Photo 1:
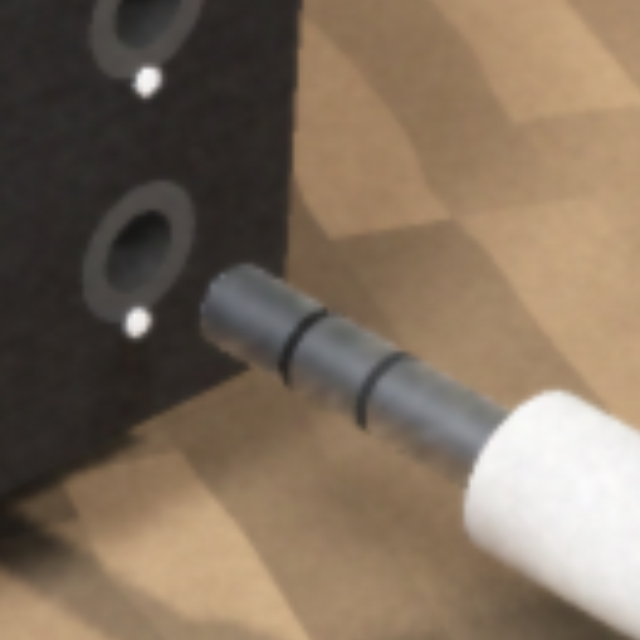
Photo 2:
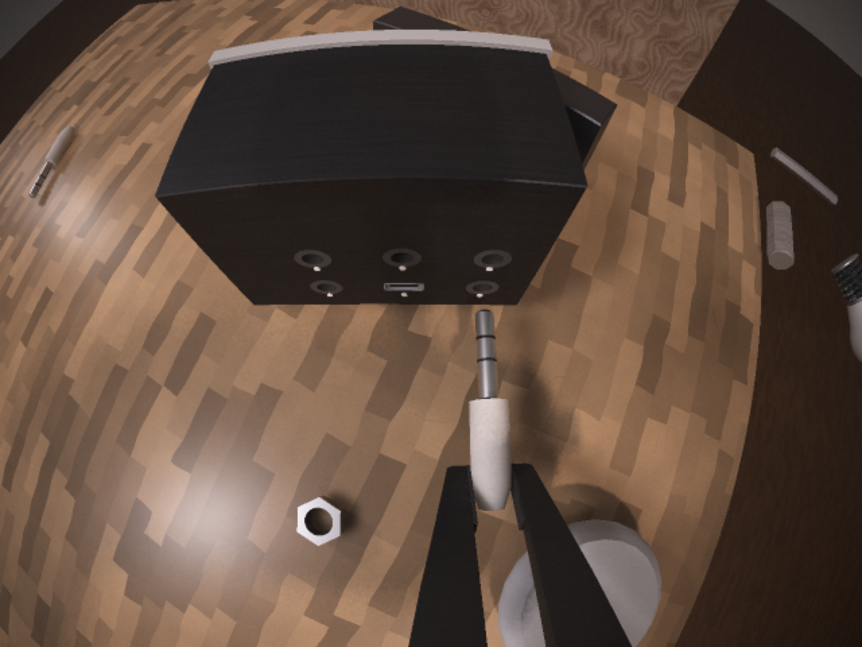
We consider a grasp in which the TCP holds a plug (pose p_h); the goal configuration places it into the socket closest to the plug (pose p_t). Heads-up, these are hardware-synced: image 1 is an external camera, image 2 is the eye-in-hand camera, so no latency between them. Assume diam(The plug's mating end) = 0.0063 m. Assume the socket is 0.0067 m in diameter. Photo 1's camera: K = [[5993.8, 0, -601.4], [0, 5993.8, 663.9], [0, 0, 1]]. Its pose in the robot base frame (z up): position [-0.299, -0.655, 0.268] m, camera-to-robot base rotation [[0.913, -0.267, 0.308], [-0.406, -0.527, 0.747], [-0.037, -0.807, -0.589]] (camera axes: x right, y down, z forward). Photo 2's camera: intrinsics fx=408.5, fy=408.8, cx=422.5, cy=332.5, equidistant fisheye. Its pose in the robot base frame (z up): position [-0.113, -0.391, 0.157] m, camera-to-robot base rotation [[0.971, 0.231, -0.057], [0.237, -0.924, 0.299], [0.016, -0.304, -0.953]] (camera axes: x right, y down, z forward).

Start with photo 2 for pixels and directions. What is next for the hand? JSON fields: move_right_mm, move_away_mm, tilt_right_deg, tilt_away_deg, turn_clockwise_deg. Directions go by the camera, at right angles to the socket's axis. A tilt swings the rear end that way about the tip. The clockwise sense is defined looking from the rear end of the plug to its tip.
{"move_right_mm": -0.1, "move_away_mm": 0.0, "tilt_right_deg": 0, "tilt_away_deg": 0, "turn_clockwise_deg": 0}
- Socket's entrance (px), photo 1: [138, 251]
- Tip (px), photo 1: [222, 298]
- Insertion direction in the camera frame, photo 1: [-0.61, -0.45, 0.65]
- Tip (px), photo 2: [484, 311]
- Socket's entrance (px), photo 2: [482, 287]
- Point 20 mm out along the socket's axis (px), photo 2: [485, 344]
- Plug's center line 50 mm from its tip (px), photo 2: [490, 465]
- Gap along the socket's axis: 0.0088 m
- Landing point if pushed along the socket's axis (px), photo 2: [482, 287]
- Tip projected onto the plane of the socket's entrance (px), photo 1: [139, 250]

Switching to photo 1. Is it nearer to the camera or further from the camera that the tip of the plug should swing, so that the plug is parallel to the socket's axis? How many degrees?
0 deg
